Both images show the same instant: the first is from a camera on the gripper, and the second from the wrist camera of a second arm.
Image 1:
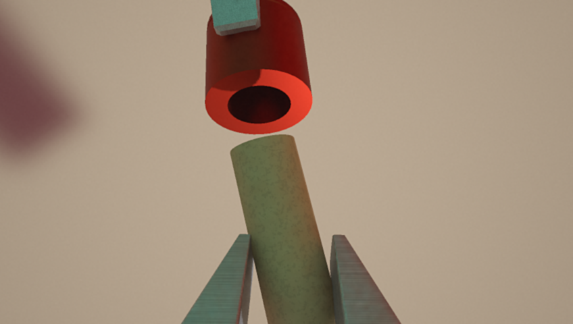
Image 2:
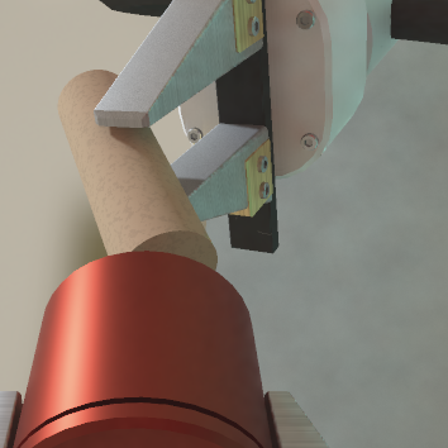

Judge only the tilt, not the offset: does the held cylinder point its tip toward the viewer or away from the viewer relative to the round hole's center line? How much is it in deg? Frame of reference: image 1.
15 deg toward
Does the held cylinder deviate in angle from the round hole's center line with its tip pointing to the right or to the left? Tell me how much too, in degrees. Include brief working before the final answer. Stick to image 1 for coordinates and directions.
Tip at (262, 146)
30 mm back along its center line: (287, 249)
If it were straight, that would be at (268, 249)
The difference has a component of 19.3 px to the right
At about 3.82 px/mm, that's 19.3 / 3.82 = 5.1 mm
Its rear end leans asin(5.1 / 30) = 10° that way, so its tip points to the left
Answer: 10 deg left
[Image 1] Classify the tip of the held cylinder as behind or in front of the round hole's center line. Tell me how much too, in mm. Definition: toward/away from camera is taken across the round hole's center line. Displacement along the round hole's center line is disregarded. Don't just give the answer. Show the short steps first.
Image 1: tip at (262, 146), round hole at (259, 106)
Image 2: tip at (168, 271), round hole at (146, 337)
Let g be the gap along the axis, d the offset away from image 1's camera, and s the offset to the right in image 1
s ≈ 0.1 mm
In image 1 it looks 11.5 mm out along the axis: 0.8 g + 0.59 d = 11.5
In image 2 it looks 3.6 mm across the axis (right is positive): -0.98 d - 0.2 s = 3.6
Solving: g = 17.1 mm, d = -3.7 mm
Answer: 3.7 mm in front
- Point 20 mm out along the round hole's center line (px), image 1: (262, 161)
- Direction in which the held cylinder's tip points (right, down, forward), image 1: [-0.24, -0.95, 0.19]
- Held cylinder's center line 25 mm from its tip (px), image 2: (133, 192)
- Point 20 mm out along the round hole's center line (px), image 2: (148, 265)
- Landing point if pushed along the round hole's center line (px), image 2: (169, 333)
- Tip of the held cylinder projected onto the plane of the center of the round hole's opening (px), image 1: (259, 98)
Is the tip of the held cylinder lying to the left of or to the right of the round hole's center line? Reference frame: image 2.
Right
